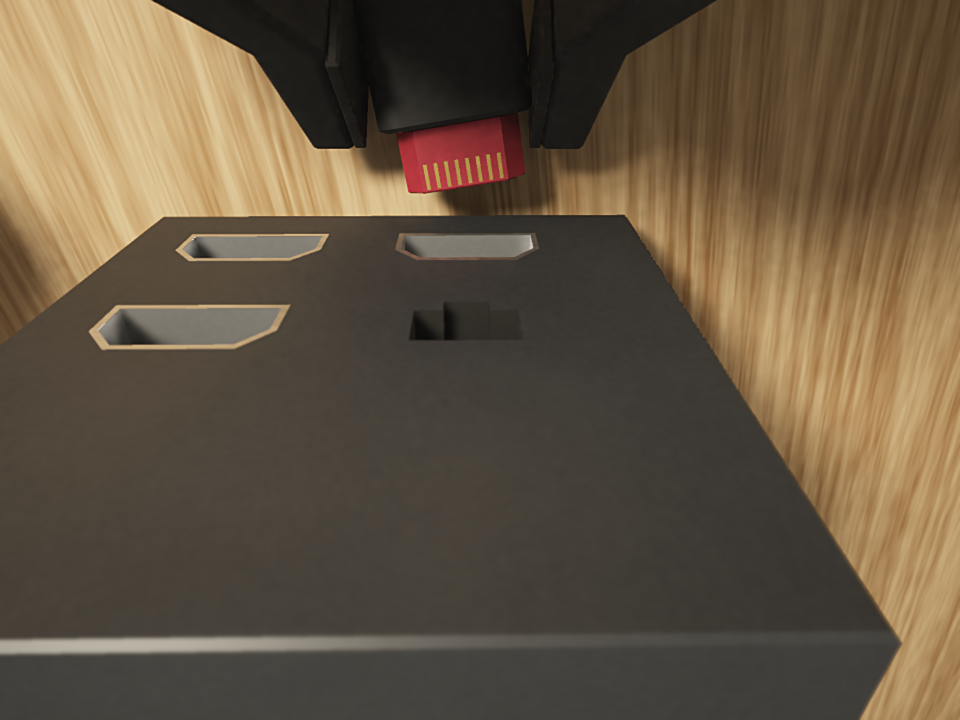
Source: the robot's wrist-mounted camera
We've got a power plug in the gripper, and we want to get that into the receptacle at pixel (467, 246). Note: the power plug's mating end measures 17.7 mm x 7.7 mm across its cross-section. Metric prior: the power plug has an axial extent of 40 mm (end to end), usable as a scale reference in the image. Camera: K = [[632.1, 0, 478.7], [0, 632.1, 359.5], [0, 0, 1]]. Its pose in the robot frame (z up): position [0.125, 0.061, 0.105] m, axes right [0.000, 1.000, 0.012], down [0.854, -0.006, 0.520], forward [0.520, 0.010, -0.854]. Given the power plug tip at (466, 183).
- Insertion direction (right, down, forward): [0.00, 0.85, 0.52]
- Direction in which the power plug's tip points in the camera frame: [0.16, 0.90, 0.40]
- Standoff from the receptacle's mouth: 6 mm
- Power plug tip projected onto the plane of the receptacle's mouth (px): (467, 220)
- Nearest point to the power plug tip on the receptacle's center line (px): (466, 205)

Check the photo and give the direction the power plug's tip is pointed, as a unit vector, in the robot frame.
[0.98, 0.16, 0.13]

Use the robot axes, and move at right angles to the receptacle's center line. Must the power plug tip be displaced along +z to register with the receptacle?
Yes

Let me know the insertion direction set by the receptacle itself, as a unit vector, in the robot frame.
[1.00, 0.00, 0.00]

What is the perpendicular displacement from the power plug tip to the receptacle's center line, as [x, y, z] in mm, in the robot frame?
[0.0, 0.0, 10.8]

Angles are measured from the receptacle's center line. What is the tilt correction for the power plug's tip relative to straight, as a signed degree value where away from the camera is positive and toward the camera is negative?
+8°

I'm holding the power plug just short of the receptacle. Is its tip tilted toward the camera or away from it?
Toward the camera.

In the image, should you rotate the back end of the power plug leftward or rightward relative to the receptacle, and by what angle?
Rightward, 9°

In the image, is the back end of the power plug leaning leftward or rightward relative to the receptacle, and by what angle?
Leftward, 9°

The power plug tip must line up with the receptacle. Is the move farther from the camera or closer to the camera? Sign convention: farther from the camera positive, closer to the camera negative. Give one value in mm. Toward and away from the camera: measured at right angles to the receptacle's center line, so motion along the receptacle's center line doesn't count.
-11

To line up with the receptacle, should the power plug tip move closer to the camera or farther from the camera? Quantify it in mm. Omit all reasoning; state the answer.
11 mm closer
